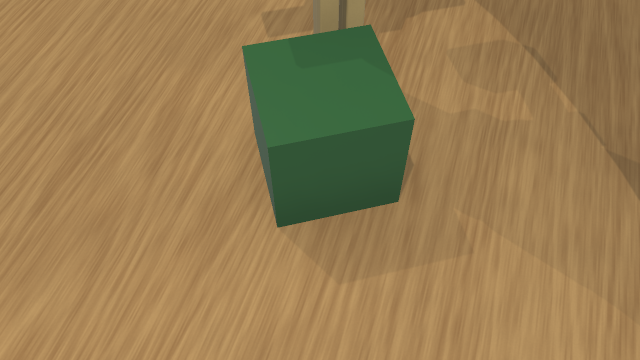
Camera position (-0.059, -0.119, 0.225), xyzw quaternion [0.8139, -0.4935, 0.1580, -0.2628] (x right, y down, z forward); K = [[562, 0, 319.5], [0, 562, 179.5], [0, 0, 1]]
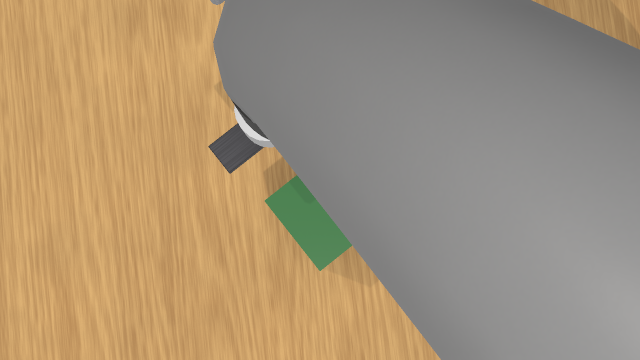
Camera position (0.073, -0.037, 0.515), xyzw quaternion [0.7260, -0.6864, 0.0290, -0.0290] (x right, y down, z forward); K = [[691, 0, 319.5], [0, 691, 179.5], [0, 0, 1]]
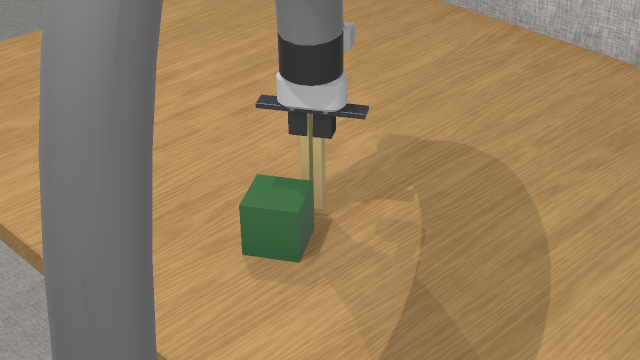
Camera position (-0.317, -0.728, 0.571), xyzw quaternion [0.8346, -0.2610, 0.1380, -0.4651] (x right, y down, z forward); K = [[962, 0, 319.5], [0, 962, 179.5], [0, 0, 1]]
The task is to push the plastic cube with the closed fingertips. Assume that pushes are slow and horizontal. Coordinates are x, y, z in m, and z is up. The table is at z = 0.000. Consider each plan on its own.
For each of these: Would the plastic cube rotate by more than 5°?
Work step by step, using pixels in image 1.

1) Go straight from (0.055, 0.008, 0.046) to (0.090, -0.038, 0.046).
Center of mass: (323, 127)
Path: (179, 118) to (314, 102)
The line of the push goes through the center of mass.
That leaves almost no lever to turn it.
Answer: No

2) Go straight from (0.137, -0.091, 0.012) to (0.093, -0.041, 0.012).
Center of mass: (323, 127)
Path: (450, 125) to (322, 151)
The line of the push goes through the center of mass.
That leaves almost no lever to turn it.
Answer: No

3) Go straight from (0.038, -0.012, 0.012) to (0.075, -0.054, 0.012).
Center of mass: (323, 127)
Path: (209, 212) to (329, 187)
Looking along the push, its line passes 0.021 m right of the center of mass.
Pushing on the right turns it counterclockwise.
Answer: Yes
